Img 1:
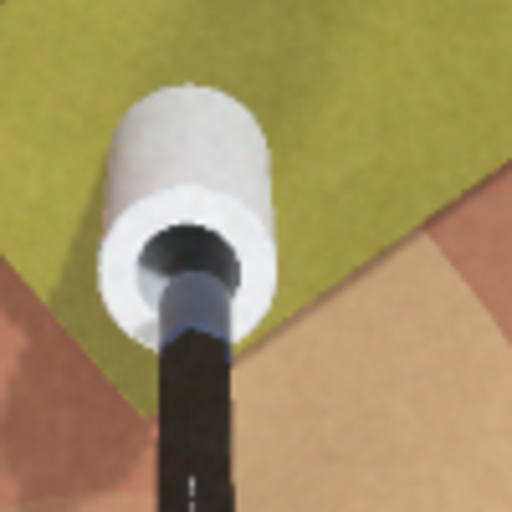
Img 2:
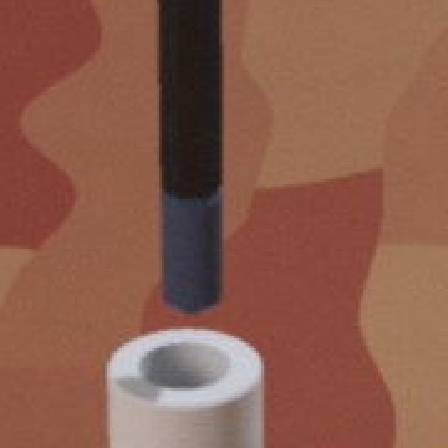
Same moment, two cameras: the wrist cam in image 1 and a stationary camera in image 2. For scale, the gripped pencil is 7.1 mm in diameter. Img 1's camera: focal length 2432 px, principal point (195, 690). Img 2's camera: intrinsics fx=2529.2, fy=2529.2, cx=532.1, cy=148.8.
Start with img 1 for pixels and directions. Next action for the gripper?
It's lined up and straight, so slide it straight in.
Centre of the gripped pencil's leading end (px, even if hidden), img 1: (195, 301)
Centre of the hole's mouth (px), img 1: (187, 274)
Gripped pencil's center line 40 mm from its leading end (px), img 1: (195, 482)
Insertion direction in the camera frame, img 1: [0.00, -0.52, 0.85]
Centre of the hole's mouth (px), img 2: (184, 365)
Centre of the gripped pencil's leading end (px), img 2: (192, 302)
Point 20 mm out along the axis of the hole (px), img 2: (182, 214)
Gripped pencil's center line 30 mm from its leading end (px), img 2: (190, 65)
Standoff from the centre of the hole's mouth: 8 mm
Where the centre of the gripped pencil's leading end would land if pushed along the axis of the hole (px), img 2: (193, 365)
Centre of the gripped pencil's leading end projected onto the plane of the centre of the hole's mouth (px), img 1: (195, 268)

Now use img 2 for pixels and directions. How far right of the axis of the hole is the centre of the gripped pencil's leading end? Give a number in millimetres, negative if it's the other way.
1

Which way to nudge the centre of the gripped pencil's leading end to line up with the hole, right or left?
Left
